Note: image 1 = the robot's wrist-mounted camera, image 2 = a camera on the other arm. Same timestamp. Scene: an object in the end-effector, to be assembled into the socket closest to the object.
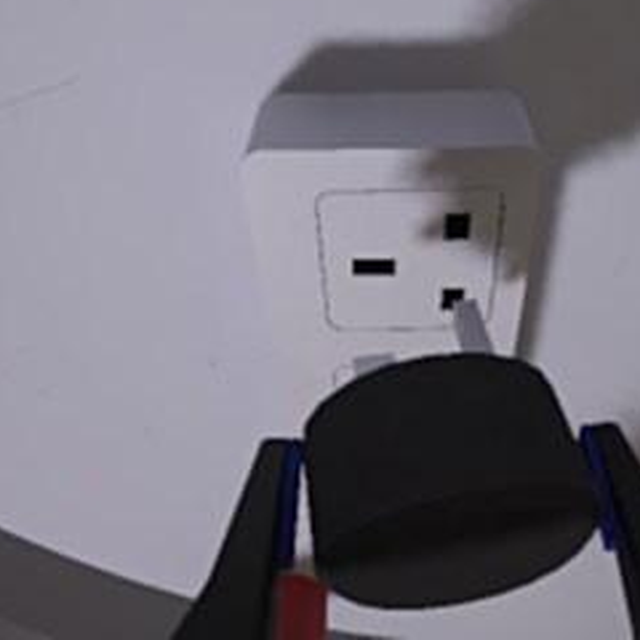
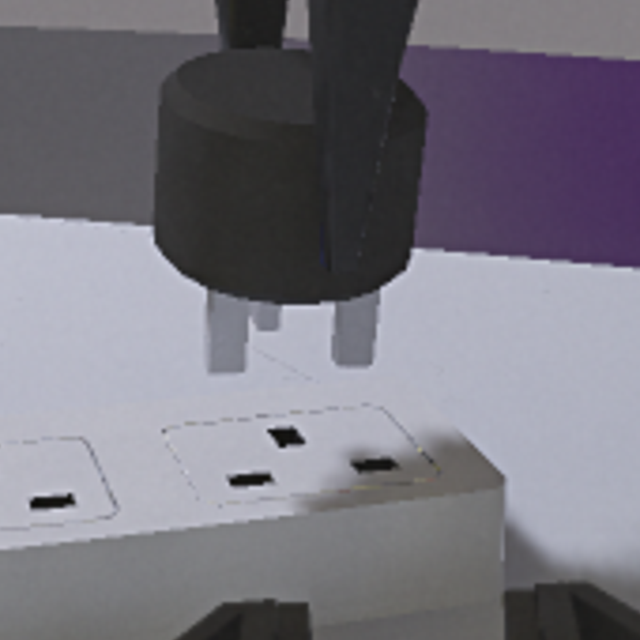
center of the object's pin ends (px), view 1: (412, 354)
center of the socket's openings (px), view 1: (409, 266)
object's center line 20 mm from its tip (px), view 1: (432, 437)
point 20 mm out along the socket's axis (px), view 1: (413, 339)
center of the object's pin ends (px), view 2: (273, 341)
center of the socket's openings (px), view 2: (298, 452)
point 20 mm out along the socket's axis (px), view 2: (297, 343)
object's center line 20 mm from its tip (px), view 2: (282, 233)
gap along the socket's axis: 2.07 cm
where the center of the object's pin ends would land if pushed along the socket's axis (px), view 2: (274, 453)
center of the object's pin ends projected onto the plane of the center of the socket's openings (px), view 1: (408, 280)

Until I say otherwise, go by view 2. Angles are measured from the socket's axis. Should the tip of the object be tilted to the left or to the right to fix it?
The tip should be tilted to the right.

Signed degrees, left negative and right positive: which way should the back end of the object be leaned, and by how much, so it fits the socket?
-4°

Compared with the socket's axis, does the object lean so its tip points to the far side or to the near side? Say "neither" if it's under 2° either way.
far side

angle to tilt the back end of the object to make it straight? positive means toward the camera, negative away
-7°

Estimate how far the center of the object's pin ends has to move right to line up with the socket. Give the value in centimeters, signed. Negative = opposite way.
0.41
